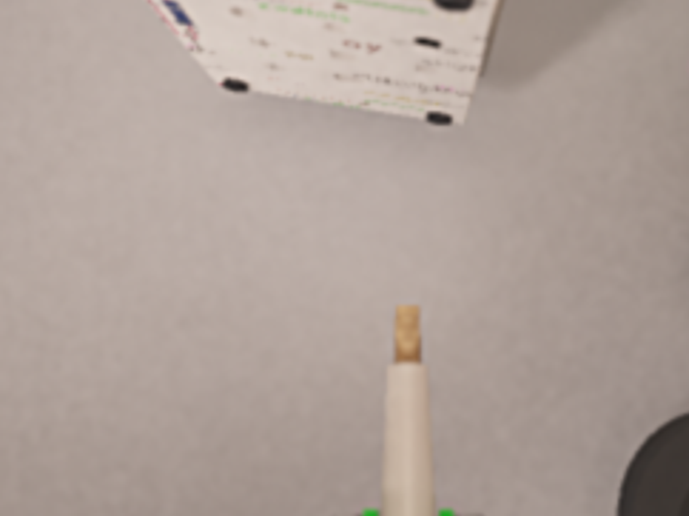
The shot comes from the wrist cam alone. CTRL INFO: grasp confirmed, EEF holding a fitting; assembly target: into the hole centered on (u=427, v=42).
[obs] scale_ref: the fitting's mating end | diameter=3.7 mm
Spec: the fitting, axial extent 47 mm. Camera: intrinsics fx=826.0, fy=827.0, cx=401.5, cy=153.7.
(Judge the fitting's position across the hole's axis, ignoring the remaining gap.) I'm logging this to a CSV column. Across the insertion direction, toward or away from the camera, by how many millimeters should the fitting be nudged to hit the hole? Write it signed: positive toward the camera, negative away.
4
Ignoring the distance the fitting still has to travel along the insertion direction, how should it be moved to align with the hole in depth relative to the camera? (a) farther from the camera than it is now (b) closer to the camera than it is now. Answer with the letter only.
b
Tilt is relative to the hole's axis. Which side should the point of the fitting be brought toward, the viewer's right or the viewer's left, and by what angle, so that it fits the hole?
The viewer's right, 9°
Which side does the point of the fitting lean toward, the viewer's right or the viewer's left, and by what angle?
The viewer's left, 9°
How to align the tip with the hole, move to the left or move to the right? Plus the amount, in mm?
left, 4 mm
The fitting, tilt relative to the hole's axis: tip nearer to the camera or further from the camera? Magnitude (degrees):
further, 12°
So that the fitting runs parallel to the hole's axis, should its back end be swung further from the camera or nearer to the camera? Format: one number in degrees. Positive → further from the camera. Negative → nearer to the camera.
12
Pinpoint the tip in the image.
x=407, y=306
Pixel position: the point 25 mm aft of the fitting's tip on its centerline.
x=408, y=492
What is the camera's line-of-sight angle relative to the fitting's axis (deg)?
78°
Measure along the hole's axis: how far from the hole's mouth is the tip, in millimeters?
39 mm
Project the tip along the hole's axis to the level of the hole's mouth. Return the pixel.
x=450, y=54
